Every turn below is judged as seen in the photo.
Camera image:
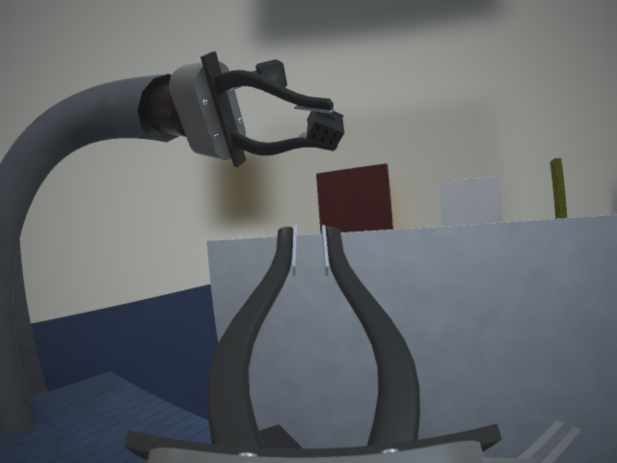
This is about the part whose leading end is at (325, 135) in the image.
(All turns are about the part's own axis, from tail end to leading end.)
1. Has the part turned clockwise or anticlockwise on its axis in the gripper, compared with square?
Clockwise
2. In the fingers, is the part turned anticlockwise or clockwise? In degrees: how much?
Clockwise, 32°
